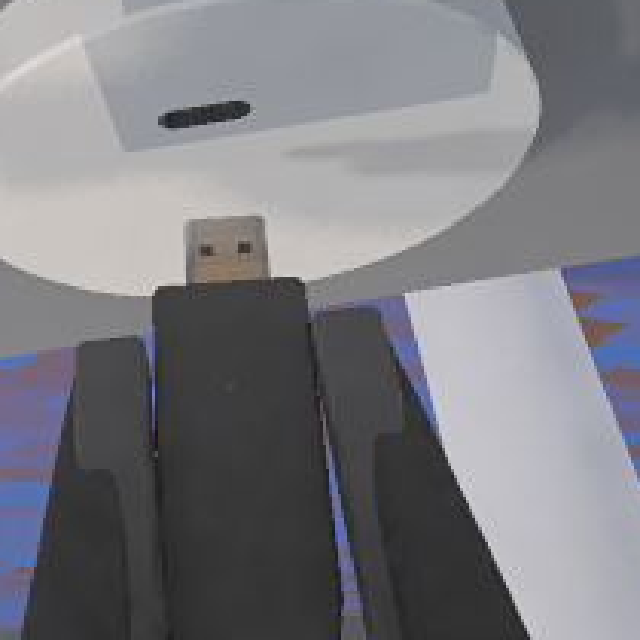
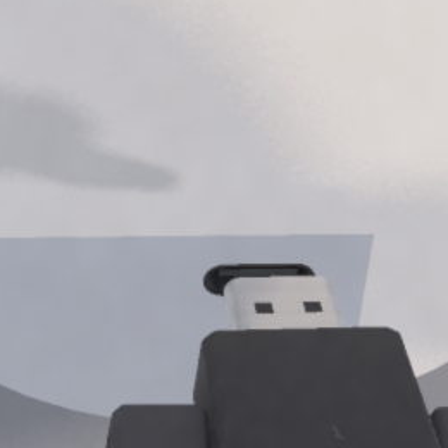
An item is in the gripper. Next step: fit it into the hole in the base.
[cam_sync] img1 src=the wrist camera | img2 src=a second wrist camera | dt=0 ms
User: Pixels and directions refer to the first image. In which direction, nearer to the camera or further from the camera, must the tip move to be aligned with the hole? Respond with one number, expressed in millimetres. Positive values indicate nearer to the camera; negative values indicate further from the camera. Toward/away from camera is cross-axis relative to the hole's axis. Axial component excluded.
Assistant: 7.5

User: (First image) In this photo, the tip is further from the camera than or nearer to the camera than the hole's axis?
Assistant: Further

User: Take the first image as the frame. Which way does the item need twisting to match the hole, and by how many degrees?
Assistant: Counterclockwise, 4°

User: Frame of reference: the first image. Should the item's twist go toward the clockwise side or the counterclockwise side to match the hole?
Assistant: counterclockwise

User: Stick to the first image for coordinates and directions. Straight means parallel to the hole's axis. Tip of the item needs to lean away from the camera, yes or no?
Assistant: Yes

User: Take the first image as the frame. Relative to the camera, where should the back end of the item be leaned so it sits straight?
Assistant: Toward the camera

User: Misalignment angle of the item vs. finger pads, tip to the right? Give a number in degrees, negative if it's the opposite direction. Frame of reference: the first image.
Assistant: 3

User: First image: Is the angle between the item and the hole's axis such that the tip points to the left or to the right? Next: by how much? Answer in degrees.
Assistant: Right, 4°

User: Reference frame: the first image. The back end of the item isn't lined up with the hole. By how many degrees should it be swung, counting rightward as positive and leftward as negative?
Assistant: +4°

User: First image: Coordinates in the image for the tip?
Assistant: [223, 221]

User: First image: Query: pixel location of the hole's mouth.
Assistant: [204, 114]

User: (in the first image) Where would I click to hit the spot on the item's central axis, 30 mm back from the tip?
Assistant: [250, 582]

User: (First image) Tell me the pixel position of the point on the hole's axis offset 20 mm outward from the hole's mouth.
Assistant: [232, 316]

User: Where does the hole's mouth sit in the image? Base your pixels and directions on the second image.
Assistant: [259, 279]

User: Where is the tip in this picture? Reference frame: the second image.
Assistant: [277, 287]

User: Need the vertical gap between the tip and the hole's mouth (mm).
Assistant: 7.9 mm

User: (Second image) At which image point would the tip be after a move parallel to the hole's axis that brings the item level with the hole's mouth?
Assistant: [266, 211]

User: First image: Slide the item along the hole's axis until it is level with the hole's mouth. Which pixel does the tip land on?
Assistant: [213, 151]
